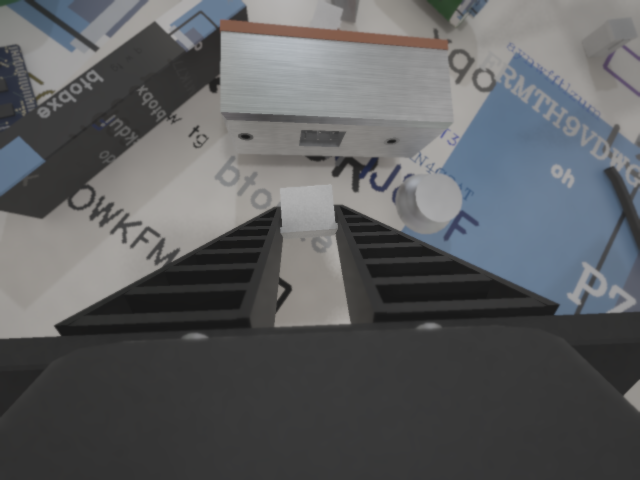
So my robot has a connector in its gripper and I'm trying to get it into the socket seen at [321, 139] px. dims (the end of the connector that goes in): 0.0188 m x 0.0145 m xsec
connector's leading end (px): x=306, y=192
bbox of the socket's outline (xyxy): [298, 129, 346, 147]
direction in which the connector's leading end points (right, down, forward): [-0.08, -0.98, 0.16]
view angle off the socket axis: 63°
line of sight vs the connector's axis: 71°
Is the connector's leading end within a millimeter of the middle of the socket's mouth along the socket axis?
no
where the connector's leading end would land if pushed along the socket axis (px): x=304, y=124
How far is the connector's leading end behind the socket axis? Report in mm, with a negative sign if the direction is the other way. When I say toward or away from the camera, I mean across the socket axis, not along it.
-12.7
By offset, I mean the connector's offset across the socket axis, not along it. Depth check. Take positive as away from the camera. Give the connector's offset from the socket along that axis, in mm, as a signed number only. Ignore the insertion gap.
-12.7
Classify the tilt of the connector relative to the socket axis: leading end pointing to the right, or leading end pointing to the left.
left
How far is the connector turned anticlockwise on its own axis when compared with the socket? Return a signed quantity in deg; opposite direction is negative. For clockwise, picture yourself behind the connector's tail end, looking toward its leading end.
+7
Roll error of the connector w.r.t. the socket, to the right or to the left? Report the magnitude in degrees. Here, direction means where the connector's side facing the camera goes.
7° left
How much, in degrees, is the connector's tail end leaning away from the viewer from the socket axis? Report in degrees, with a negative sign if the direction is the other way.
-3
